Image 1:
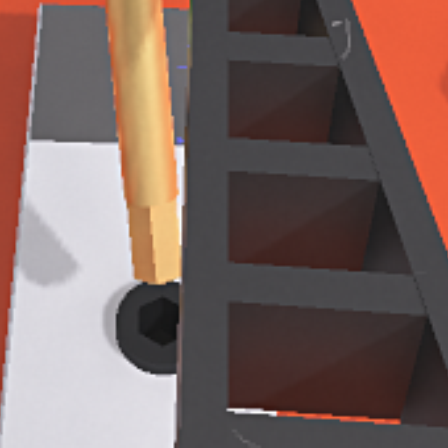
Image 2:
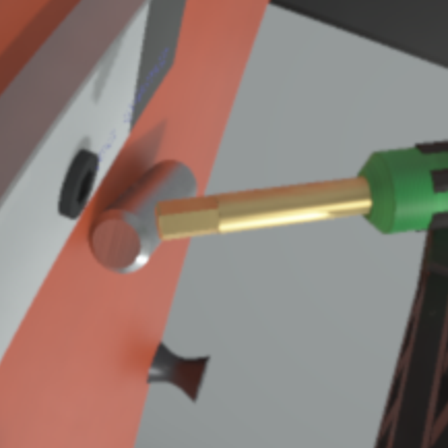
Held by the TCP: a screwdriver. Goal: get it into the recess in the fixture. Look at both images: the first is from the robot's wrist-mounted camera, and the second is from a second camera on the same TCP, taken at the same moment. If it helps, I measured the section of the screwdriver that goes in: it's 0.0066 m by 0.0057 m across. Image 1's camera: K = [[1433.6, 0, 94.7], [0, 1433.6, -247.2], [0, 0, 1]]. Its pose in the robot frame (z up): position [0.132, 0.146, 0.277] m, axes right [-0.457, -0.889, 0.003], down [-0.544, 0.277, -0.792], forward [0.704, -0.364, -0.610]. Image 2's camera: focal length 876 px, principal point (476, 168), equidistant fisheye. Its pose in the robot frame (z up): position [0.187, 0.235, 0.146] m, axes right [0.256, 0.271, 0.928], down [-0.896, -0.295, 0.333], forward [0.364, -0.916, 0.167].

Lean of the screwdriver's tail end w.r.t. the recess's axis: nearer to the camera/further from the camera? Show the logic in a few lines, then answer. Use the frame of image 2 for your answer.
If it were straight, the screwdriver would be seen about 81° from end-on
It's seen about 96° from end-on
Its tail end leans 96 - 81 = 15° further from the camera, so its tip points nearer to the camera
So: Further
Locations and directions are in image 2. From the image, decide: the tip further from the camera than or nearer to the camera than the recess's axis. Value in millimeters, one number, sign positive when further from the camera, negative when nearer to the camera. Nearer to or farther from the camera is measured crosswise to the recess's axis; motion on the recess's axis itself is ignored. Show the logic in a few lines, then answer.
Image 2: tip at (157, 221), recess at (84, 186)
Image 1: tip at (158, 273), recess at (162, 320)
Let g be the gap along the axis, d the offset away from image 2's camera, and s the offset downward in image 2
s ≈ 1.1 mm
In image 2 it looks 13.2 mm out along the axis: 0.97 g + 0.24 d = 13.2
In image 1 it looks -0.8 mm across the axis (right is positive): 0.72 d + 0.69 s = -0.8
Solving: g = 14.1 mm, d = -2.2 mm
So: -2.2
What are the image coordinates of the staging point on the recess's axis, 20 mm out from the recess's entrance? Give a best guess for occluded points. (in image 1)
(167, 228)
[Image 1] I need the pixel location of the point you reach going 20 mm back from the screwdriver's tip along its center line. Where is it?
(143, 114)
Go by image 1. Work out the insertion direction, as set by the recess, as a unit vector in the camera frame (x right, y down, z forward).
[0.00, 0.79, 0.61]
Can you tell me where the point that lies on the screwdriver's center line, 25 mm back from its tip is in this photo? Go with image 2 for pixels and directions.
(301, 203)
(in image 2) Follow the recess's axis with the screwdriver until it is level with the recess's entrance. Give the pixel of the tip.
(79, 192)
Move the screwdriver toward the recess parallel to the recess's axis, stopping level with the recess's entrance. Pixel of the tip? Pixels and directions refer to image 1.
(155, 337)
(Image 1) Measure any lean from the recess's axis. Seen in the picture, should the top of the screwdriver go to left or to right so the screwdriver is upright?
right
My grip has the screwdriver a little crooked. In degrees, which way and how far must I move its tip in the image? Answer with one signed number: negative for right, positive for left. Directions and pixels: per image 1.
8°
